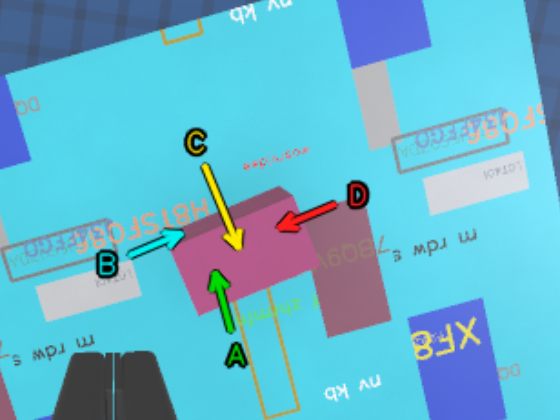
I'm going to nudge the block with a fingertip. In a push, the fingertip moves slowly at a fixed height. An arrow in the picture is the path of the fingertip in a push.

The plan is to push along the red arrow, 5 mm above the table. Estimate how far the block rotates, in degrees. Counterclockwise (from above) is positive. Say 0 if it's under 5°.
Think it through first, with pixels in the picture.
The push goes from [334, 204] to [280, 227].
In the picture, it goes mostly left.
The center of mass is at [239, 249]. Projected to the push's height, it's at [237, 245].
The push's line passes through the center of mass.
Pushing left, through the center of mass, slides it with almost no turn.
Answer: 0
